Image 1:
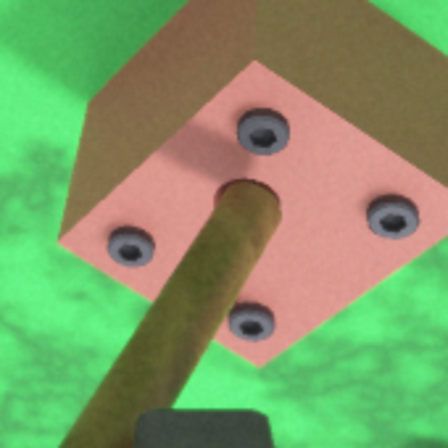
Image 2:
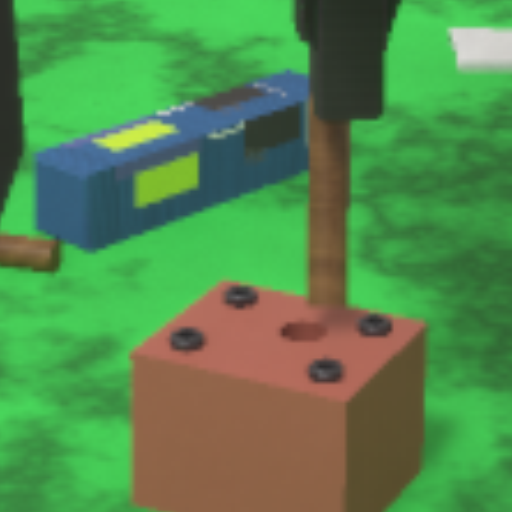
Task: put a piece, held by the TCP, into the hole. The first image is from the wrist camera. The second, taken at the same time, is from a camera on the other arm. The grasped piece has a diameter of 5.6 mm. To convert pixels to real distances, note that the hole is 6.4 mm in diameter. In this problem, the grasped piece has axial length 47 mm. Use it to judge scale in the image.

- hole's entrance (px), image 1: (246, 203)
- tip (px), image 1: (252, 207)
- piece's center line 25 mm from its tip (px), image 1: (134, 399)
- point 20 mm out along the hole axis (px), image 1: (238, 373)
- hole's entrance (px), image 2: (303, 331)
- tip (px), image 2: (327, 305)
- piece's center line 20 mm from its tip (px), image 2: (329, 156)
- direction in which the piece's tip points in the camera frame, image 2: [-0.01, 1.00, -0.04]
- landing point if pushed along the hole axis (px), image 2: (326, 331)
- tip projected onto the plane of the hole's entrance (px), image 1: (253, 179)
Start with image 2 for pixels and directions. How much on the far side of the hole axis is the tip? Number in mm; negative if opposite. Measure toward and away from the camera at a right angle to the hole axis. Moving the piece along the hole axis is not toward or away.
0
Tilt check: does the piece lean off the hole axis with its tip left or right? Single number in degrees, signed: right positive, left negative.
0
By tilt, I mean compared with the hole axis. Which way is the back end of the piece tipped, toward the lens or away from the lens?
Away from the lens
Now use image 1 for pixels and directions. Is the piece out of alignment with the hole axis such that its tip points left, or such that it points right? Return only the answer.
right
